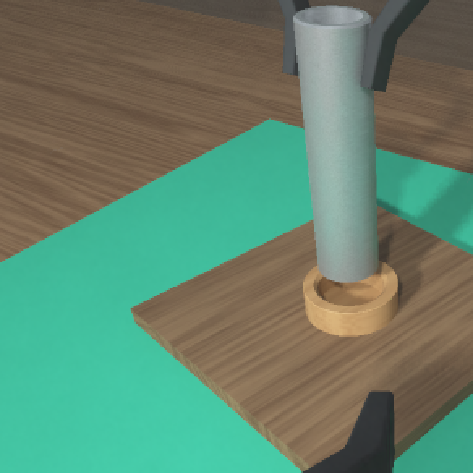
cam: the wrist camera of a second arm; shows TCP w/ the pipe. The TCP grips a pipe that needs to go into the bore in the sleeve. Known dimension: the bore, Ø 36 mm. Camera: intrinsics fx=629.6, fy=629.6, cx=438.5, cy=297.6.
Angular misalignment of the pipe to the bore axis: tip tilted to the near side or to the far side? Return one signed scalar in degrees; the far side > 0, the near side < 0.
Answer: -0.3
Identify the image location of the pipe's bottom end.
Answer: (348, 264)
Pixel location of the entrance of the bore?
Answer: (351, 282)
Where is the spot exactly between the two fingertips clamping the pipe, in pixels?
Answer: (334, 82)
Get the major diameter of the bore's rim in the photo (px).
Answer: 67
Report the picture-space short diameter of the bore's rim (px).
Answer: 40
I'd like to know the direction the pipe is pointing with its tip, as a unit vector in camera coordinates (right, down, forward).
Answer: [-0.04, 0.78, 0.62]
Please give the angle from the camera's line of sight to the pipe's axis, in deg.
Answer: 54.6
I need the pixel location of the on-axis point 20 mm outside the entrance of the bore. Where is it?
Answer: (348, 252)
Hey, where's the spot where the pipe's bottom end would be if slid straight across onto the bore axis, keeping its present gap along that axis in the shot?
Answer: (349, 264)
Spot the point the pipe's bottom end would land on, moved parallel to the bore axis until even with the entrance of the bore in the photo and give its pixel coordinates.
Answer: (349, 282)
